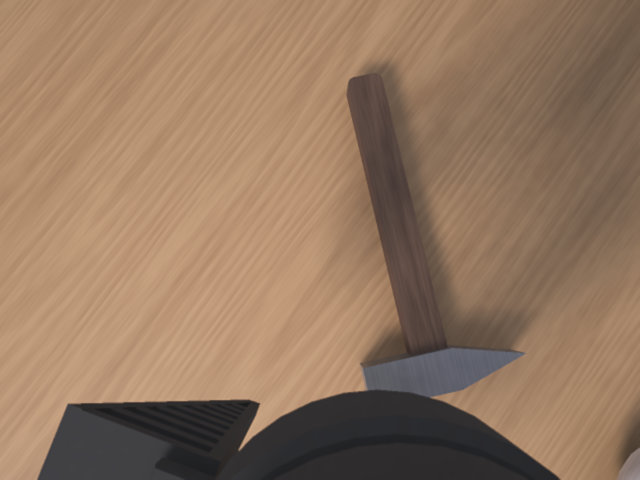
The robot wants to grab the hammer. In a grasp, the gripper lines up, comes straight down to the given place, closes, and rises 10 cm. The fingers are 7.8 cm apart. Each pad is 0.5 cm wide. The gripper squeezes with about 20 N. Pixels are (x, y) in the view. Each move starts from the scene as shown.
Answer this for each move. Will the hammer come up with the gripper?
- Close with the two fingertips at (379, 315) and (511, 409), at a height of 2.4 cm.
No
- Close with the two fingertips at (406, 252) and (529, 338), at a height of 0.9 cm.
No
